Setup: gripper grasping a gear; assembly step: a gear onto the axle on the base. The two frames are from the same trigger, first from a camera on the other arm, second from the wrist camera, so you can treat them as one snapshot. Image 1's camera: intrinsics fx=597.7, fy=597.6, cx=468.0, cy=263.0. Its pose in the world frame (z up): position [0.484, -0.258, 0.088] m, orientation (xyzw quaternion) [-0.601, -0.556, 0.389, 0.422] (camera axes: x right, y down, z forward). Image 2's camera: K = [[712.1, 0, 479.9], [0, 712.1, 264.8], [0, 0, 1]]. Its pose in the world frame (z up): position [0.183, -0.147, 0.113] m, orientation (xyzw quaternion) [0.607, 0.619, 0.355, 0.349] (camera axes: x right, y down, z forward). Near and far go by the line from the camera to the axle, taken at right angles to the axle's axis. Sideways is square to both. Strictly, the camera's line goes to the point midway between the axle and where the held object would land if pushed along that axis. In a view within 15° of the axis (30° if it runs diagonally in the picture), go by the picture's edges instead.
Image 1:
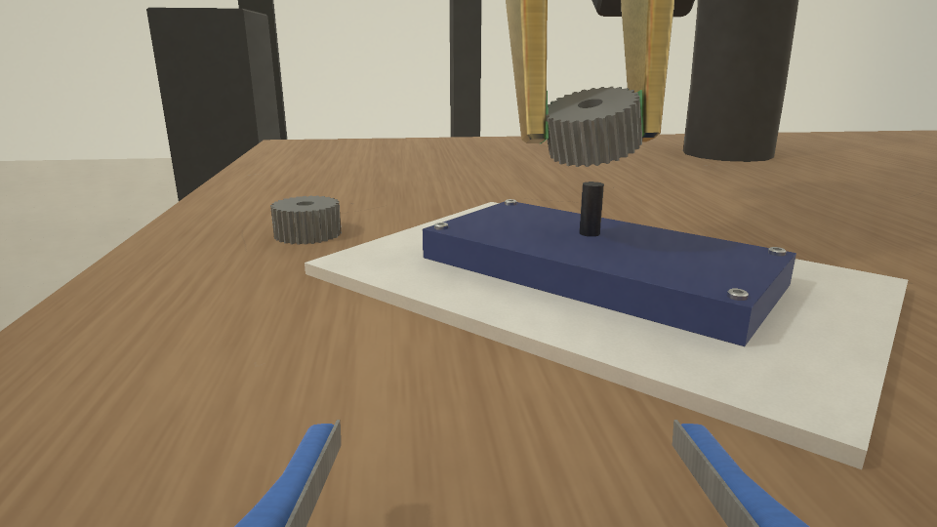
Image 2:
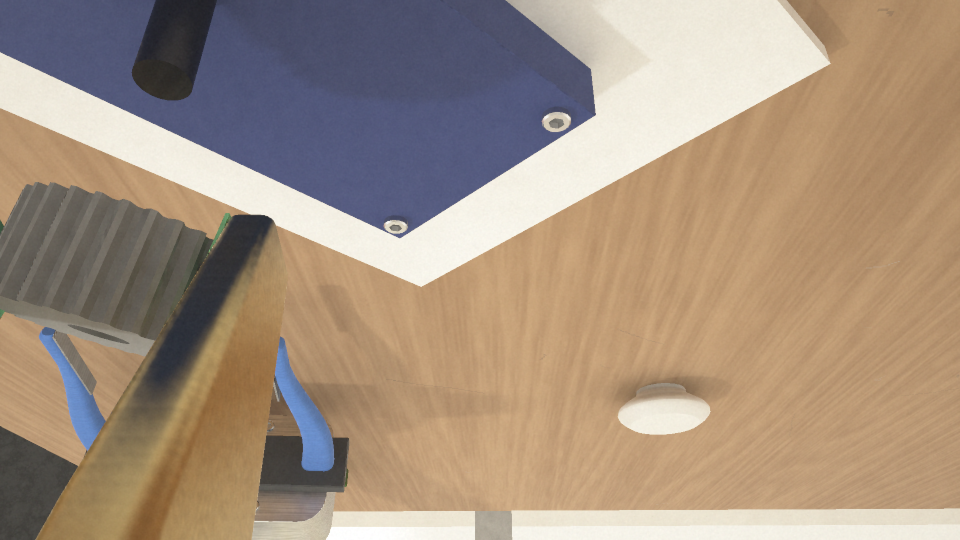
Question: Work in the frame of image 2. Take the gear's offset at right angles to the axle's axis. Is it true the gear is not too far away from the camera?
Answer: No
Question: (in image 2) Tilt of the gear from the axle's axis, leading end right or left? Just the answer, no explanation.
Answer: right
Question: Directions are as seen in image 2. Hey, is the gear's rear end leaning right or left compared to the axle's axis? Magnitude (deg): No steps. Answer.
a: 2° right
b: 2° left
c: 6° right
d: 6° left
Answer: d
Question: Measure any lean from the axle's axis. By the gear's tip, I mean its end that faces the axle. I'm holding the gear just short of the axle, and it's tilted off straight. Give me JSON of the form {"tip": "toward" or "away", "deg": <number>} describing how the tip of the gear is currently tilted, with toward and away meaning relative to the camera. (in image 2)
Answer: {"tip": "toward", "deg": 16}
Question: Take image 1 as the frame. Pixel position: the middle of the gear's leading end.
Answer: (595, 146)
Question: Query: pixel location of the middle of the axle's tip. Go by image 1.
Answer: (593, 183)
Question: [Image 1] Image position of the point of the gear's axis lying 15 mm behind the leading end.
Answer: (590, 105)
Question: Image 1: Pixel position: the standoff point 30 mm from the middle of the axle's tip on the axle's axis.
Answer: (599, 104)
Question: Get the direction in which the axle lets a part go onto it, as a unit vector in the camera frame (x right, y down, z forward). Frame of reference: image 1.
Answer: [0.00, 0.94, 0.34]
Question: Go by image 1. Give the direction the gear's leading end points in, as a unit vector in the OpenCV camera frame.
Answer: [0.22, 0.83, 0.52]
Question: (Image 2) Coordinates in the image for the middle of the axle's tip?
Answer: (162, 80)
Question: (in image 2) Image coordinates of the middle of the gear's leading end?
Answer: (142, 234)
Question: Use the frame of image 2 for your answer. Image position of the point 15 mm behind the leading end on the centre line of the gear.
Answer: (101, 328)
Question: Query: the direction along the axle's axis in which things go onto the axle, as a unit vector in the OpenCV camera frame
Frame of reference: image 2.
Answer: [0.00, -0.86, 0.50]
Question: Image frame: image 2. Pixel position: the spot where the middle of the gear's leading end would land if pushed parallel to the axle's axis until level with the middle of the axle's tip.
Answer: (166, 147)
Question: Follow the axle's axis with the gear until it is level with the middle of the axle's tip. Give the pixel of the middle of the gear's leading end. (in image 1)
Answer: (591, 193)
